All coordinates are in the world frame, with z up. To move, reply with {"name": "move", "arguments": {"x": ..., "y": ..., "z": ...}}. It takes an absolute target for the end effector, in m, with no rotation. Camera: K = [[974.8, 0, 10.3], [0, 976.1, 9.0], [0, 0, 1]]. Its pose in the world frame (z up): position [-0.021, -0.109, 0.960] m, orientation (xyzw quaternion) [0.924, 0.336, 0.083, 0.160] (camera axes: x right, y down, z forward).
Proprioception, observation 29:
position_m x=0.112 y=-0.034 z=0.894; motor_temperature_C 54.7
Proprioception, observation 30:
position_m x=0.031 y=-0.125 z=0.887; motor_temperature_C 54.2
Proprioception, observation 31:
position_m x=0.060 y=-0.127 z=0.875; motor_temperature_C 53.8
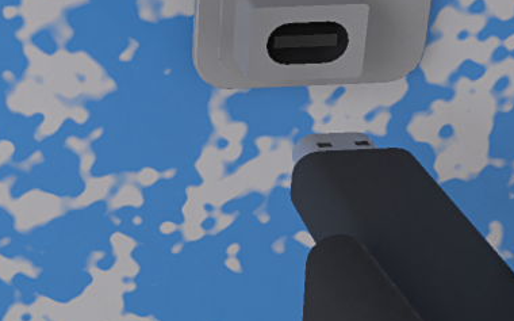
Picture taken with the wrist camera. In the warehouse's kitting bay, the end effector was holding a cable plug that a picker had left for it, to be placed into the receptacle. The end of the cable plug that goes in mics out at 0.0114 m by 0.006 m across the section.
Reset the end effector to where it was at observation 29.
{"name": "move", "arguments": {"x": 0.112, "y": -0.034, "z": 0.894}}
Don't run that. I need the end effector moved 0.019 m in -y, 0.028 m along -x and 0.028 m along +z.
{"name": "move", "arguments": {"x": 0.032, "y": -0.146, "z": 0.903}}
